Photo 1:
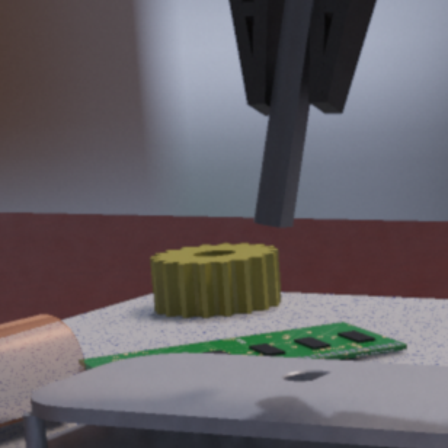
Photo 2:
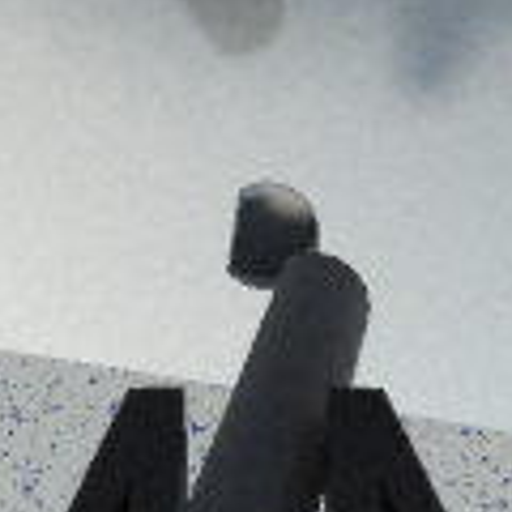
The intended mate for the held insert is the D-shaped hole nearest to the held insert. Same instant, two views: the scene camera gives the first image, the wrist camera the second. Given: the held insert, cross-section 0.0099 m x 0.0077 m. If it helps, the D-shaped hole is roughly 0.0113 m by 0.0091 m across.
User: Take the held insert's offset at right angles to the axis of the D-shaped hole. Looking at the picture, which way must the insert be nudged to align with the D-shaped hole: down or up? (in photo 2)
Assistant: Down
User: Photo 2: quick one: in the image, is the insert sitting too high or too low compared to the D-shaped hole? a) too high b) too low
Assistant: a
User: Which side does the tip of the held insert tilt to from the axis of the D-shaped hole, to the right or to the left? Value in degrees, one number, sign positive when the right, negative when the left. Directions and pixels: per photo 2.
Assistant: 10
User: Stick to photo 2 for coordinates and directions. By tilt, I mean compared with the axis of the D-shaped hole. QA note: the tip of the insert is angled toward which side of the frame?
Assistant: Right
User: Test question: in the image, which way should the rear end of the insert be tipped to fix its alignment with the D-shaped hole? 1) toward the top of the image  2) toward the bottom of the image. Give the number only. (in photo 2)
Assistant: 1
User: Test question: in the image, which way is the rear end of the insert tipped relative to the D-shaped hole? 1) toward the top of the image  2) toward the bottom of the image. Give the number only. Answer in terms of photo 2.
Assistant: 2
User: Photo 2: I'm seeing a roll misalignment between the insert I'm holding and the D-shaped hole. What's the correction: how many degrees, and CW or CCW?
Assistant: 9° CW
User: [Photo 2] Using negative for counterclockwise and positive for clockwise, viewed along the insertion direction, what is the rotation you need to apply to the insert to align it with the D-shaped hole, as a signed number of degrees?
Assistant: +9°
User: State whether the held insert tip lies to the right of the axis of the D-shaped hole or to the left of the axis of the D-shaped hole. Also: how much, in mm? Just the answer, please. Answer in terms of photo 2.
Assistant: 4.3 mm right
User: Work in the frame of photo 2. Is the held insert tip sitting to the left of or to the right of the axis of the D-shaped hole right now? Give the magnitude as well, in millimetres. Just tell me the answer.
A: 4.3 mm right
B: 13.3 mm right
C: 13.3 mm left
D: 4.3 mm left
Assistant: A
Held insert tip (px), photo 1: x=275, y=225
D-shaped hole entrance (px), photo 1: x=307, y=375
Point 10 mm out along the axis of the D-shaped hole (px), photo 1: x=304, y=333
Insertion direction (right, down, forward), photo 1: [0.05, 0.98, 0.19]
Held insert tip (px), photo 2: x=316, y=304
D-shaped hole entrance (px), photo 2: x=267, y=235
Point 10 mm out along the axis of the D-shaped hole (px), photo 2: x=267, y=259
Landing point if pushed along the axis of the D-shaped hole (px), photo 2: x=305, y=210
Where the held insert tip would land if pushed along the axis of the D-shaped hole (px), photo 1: x=285, y=378
